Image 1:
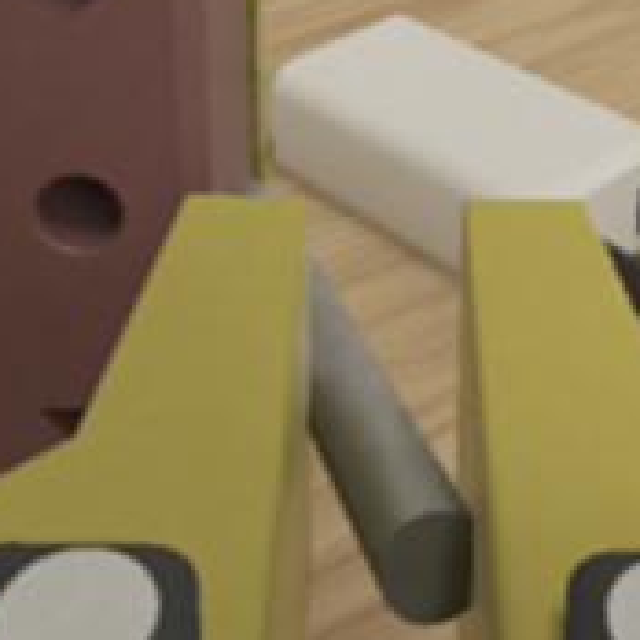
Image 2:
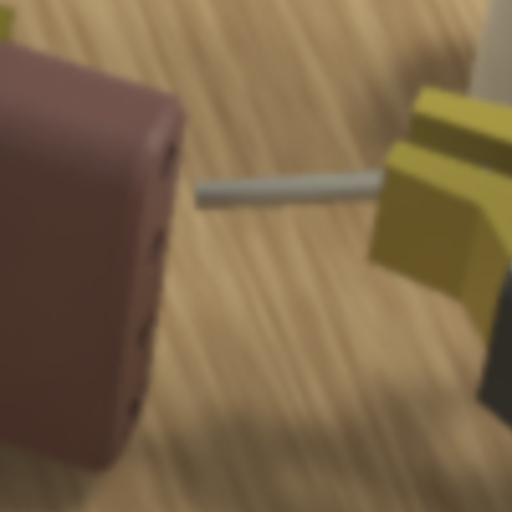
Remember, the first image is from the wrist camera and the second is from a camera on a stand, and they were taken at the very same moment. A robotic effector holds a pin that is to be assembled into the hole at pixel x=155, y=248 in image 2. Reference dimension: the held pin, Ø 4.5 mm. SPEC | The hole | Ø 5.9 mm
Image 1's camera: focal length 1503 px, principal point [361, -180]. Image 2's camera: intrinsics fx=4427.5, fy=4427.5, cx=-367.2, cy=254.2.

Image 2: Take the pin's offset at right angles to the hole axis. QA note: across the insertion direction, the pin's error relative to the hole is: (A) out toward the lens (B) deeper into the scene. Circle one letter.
B
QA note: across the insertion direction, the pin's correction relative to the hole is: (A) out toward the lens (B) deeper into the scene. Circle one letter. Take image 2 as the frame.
A
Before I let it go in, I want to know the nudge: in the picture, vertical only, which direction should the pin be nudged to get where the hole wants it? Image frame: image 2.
Down
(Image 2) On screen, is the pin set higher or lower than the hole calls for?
higher
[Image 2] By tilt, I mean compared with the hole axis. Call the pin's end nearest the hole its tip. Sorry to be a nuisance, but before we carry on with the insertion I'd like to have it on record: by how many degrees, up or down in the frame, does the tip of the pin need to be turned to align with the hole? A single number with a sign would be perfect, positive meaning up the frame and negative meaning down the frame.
+21°
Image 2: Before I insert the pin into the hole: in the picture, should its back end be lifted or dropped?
Dropped
